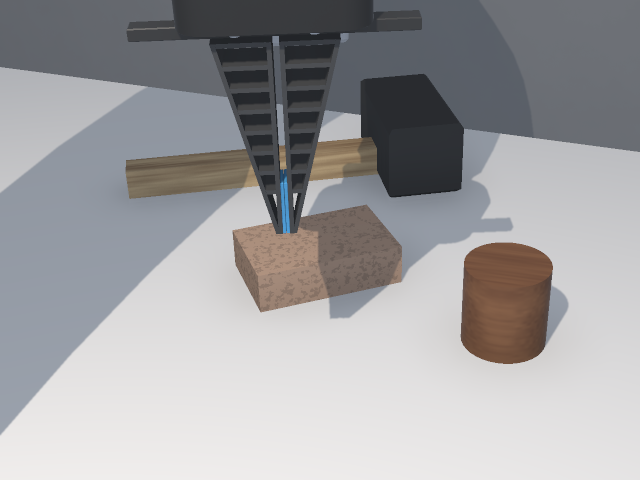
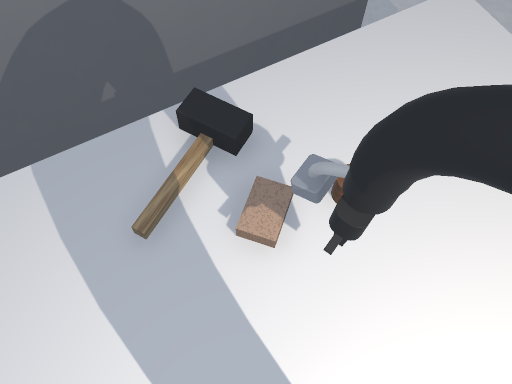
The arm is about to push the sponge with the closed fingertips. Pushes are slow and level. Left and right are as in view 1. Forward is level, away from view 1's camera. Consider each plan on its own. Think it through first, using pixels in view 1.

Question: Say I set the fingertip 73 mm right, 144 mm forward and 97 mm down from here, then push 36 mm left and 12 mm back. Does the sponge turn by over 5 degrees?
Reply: Center of mass: [316, 255]
Path: [409, 245] to [355, 256]
The line of the push goes through the center of mass.
That leaves almost no lever to turn it.
Answer: No.

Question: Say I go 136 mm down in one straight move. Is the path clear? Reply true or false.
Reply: Path of the gripper's tip: [286, 225] to [298, 438]
Height above the table: 103 mm to -33 mm
After 103 mm, a finger hits the table at [298, 399].
Answer: false

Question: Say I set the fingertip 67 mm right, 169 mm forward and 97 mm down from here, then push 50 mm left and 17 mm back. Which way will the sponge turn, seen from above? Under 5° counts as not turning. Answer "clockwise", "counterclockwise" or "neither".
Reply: Center of mass: [316, 255]
Path: [397, 226] to [325, 241]
Looking along the push, its line passes 26 mm right of the center of mass.
Pushing on the right turns it counterclockwise.
Answer: counterclockwise

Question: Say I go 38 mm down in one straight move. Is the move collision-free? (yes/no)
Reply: Path of the gripper's tip: [286, 225] to [290, 290]
Height above the table: 103 mm to 65 mm
Nothing is in the way.
Answer: yes

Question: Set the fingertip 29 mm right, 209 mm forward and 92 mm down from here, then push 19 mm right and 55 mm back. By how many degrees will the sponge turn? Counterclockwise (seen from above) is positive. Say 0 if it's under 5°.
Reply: Center of mass: [316, 255]
Path: [342, 195] to [372, 232]
Looking along the push, its line passes 45 mm left of the center of mass.
Pushing on the left turns it clockwise.
Answer: -15

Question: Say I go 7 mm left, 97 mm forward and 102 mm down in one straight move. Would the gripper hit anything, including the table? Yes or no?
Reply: Path of the gripper's tip: [286, 225] to [287, 292]
Height above the table: 103 mm to 2 mm
After 111 mm, a finger hits the sponge at [278, 271].
Answer: Yes

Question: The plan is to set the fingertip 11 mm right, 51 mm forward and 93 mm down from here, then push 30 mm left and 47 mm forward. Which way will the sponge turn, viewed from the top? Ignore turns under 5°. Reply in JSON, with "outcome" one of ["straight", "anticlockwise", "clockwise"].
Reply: Center of mass: [316, 255]
Path: [316, 321] to [269, 280]
Looking along the push, its line passes 38 mm left of the center of mass.
Pushing on the left turns it clockwise.
Answer: {"outcome": "clockwise"}

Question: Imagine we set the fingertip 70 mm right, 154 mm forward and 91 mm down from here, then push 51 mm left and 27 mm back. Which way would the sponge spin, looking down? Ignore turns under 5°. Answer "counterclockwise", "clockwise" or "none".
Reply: Center of mass: [316, 255]
Path: [404, 229] to [328, 252]
Looking along the push, its line passes 1 mm right of the center of mass.
That leaves almost no lever to turn it.
Answer: none
